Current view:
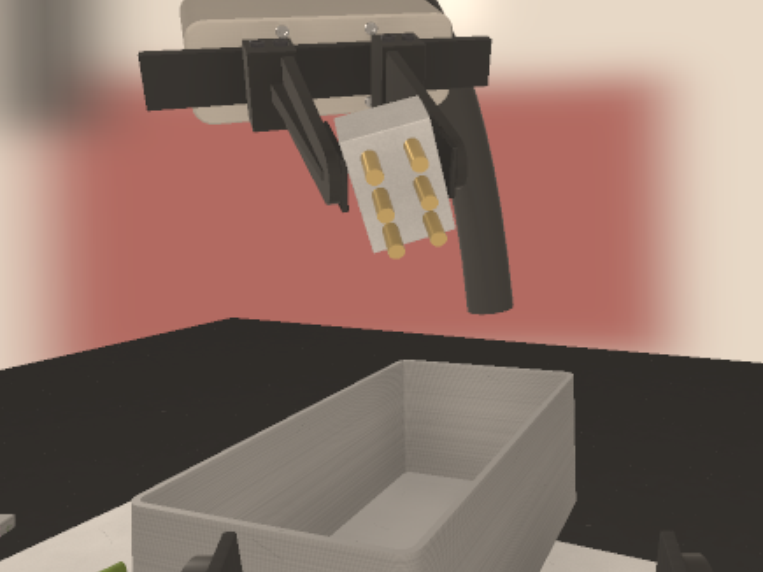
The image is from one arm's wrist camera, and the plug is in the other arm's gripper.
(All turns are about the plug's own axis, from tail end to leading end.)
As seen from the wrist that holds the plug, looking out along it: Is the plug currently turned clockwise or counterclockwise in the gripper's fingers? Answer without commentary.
Clockwise
